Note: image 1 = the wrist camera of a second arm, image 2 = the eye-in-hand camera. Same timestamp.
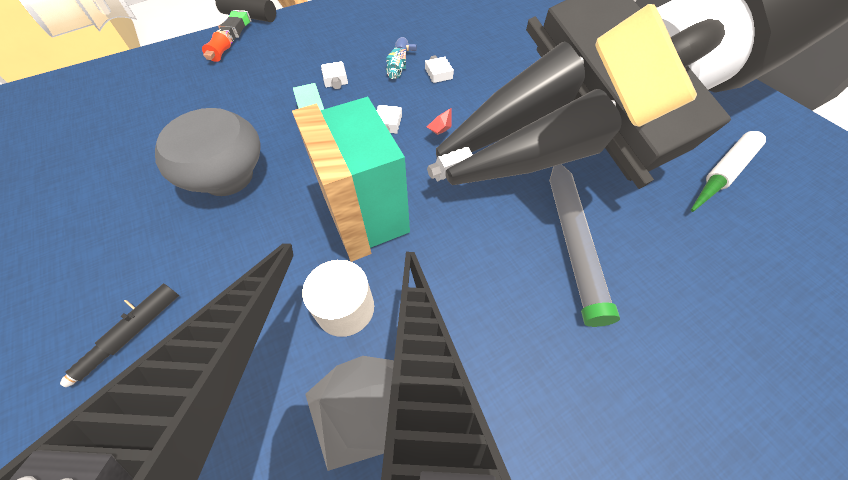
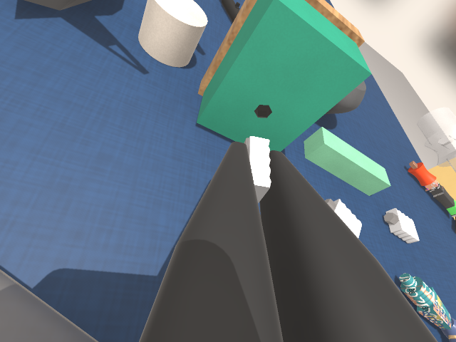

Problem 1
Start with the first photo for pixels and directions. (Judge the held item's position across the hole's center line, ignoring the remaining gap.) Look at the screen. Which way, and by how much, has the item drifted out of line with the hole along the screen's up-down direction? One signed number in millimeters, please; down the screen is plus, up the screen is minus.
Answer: +4 mm

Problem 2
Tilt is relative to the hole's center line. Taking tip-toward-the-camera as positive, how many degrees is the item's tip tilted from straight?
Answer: 4 degrees

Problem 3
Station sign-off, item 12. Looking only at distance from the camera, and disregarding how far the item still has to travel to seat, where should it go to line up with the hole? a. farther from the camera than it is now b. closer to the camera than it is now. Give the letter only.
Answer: a

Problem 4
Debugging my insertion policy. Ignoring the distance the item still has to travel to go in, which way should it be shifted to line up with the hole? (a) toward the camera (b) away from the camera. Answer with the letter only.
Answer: b

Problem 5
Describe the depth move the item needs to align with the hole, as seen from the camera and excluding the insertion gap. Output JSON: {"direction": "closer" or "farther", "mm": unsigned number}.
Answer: {"direction": "farther", "mm": 2}
